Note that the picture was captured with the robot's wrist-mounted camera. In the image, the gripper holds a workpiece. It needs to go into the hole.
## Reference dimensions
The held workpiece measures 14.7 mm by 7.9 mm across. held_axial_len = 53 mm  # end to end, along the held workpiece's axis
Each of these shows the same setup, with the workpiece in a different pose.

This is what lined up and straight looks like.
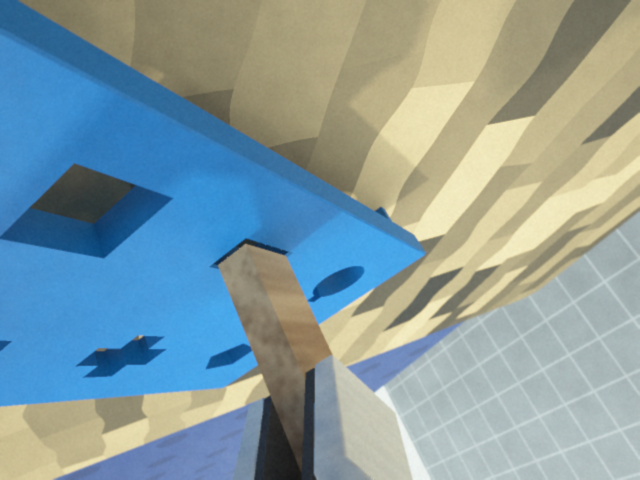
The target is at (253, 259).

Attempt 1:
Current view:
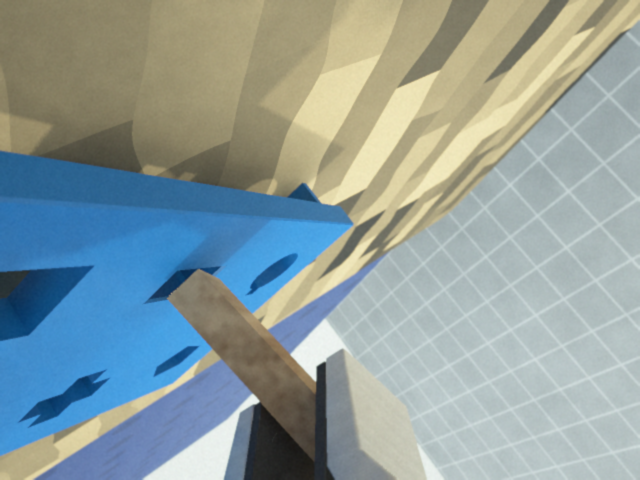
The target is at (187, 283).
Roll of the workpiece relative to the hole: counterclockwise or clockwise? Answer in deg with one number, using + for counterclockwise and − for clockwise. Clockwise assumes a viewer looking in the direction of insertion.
-21
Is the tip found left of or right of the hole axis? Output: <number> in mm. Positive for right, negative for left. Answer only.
1
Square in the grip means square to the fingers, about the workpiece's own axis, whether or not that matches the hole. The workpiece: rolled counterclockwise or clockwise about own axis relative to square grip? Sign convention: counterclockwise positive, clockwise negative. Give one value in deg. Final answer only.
-22

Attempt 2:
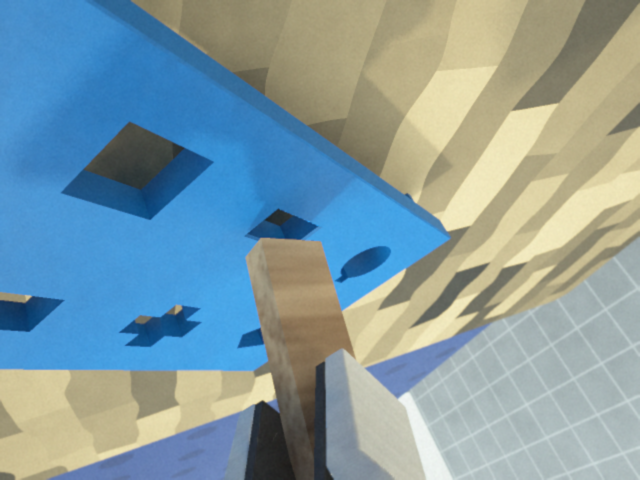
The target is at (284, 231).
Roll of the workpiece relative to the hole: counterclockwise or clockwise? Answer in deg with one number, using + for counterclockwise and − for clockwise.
24
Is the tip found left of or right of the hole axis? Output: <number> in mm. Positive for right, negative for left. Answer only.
-2
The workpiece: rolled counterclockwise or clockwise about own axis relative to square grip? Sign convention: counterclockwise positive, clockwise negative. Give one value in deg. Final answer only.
26

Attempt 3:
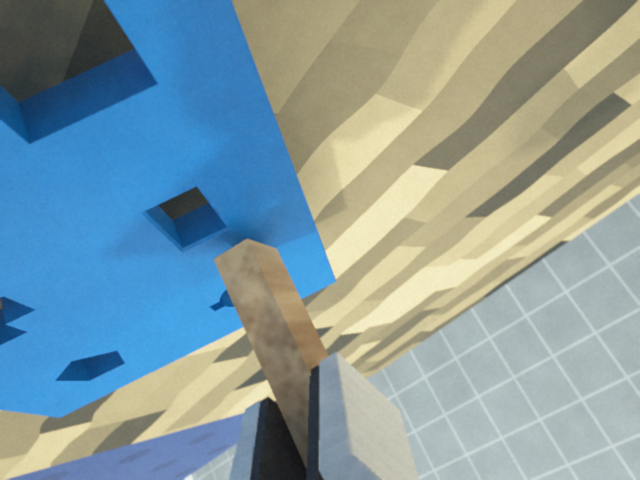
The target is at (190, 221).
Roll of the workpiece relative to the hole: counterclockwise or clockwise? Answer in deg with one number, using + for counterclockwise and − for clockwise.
14
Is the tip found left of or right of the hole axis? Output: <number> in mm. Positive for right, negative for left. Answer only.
8
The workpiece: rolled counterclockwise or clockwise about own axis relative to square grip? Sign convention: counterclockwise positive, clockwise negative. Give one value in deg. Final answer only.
-9

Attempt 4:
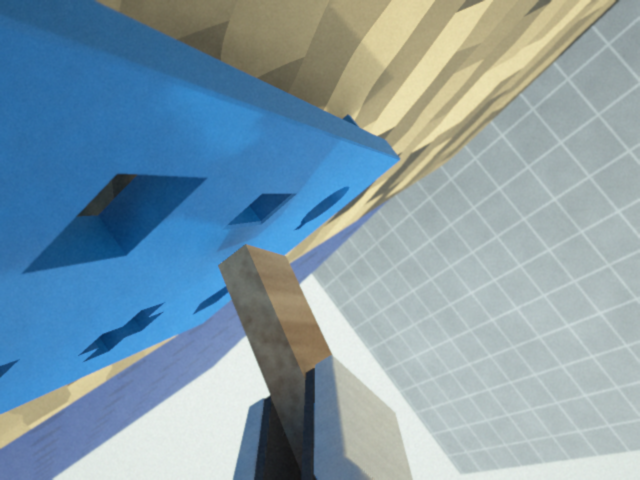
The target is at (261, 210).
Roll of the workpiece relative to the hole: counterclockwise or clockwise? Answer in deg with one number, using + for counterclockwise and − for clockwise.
0
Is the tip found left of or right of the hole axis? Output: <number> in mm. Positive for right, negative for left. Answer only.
-7
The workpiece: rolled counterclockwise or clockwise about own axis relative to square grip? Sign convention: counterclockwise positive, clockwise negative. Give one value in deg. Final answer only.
0
